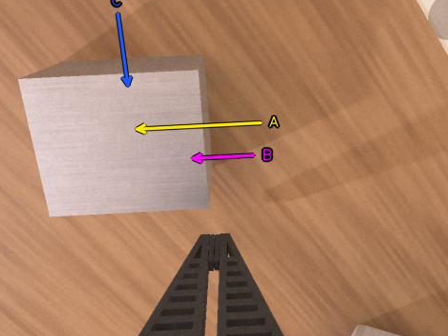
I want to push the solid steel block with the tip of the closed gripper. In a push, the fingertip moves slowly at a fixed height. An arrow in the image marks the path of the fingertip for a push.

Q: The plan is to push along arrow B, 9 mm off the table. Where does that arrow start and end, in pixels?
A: From (253, 155) to (193, 158)

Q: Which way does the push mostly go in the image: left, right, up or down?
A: left

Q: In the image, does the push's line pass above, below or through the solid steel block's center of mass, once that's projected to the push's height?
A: Below it

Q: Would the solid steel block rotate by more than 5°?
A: Yes
